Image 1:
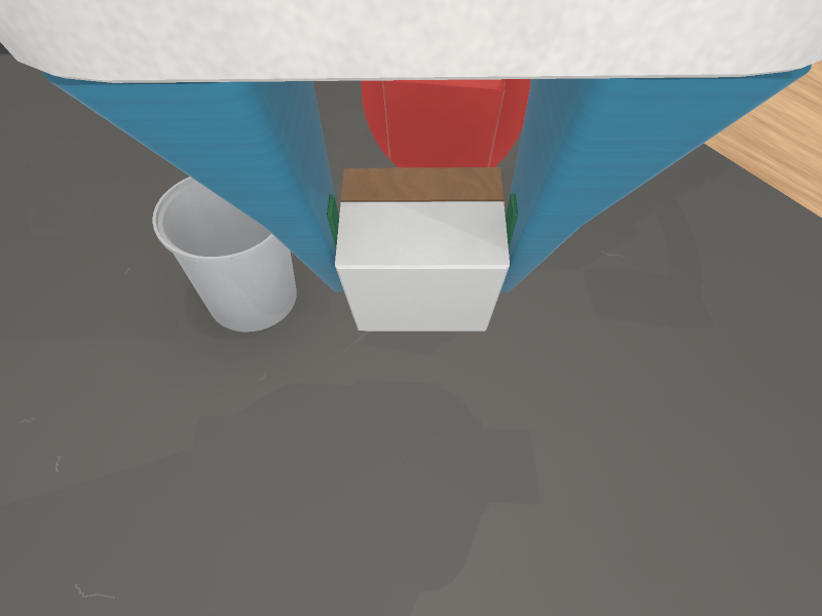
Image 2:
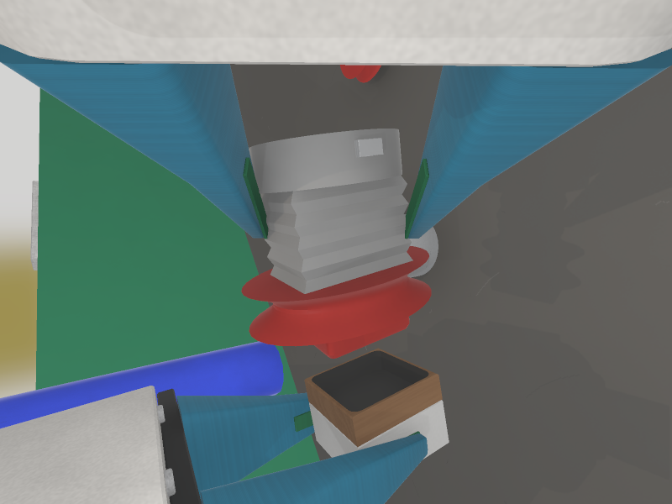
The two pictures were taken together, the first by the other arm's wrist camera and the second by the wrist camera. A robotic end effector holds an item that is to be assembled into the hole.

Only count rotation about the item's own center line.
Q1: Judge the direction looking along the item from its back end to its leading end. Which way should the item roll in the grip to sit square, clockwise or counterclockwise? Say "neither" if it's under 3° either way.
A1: Clockwise
